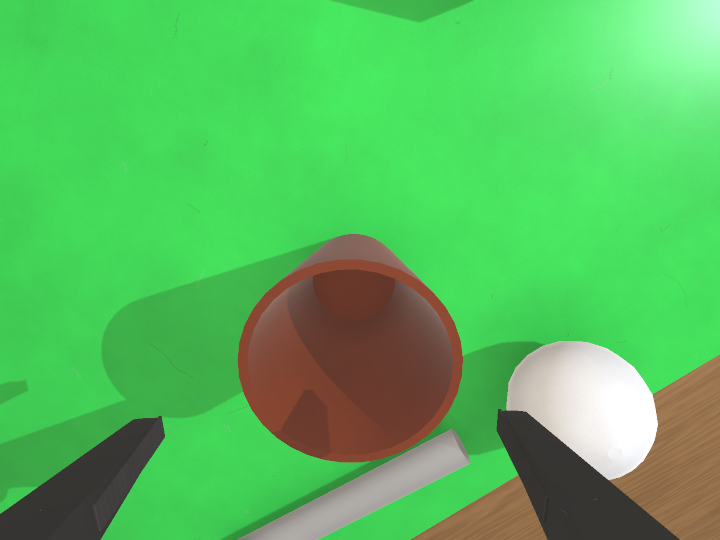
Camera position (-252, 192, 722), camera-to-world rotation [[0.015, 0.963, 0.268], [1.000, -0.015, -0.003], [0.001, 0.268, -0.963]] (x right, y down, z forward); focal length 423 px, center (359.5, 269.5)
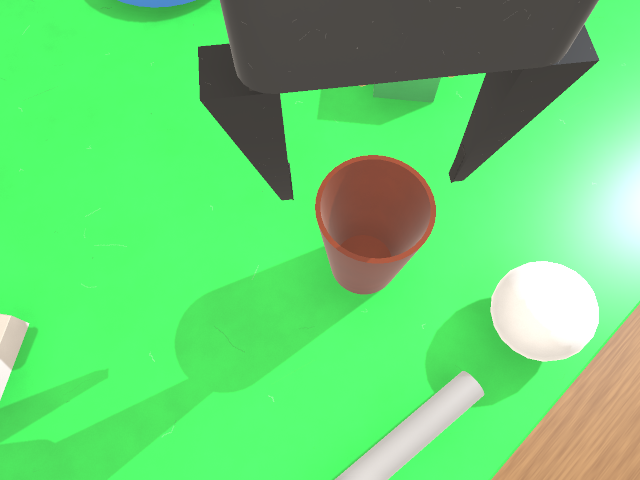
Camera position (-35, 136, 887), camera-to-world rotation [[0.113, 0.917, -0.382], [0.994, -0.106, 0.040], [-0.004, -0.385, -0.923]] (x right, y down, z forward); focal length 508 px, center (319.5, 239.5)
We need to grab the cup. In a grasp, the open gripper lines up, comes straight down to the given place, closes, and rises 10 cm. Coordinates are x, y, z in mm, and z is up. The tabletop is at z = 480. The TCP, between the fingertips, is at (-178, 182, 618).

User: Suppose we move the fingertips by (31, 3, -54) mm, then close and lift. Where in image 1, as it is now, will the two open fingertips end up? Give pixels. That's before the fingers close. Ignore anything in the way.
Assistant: (237, 409) and (459, 404)

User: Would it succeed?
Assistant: No

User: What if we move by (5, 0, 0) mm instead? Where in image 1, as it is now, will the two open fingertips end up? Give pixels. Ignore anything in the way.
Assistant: (165, 440) and (495, 433)

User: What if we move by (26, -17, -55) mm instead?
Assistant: (189, 397) and (411, 393)

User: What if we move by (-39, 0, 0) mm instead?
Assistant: (142, 296) and (507, 288)

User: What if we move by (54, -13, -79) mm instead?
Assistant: (222, 421) and (412, 417)

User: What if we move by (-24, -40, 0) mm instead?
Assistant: (2, 352) and (353, 345)

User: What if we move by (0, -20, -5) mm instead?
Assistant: (104, 416) and (424, 409)
